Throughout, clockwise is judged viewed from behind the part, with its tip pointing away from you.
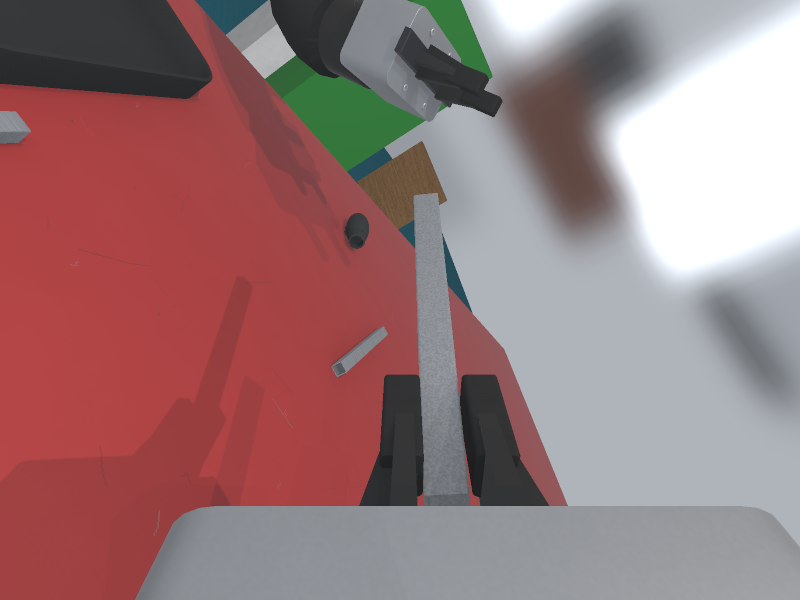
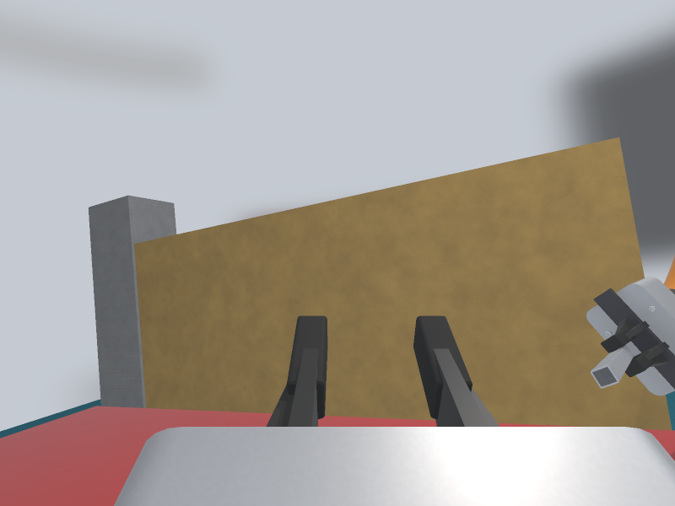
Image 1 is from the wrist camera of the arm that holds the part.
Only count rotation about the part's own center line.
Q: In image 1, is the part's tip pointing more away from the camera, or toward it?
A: Away

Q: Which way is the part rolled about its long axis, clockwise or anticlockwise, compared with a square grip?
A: Anticlockwise
